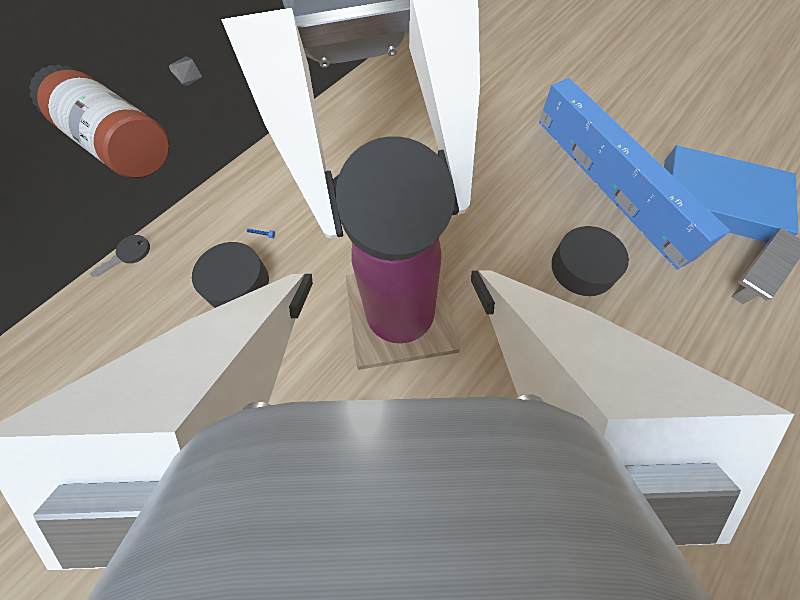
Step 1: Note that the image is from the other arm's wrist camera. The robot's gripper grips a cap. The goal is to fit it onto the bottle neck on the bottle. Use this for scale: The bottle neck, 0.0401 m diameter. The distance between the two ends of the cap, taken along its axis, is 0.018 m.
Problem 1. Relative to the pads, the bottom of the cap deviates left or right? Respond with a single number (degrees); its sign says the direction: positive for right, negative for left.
-3
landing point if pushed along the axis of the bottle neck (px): (393, 222)
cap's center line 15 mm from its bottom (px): (395, 197)
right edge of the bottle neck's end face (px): (438, 219)
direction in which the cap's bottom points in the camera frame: [-0.10, 0.04, 0.99]
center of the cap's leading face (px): (392, 207)
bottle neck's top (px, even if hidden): (394, 222)

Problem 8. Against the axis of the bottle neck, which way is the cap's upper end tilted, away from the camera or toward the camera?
toward

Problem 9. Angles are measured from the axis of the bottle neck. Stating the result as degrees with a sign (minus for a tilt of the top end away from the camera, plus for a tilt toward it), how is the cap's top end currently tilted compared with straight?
+24°
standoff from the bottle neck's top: 10.2 mm
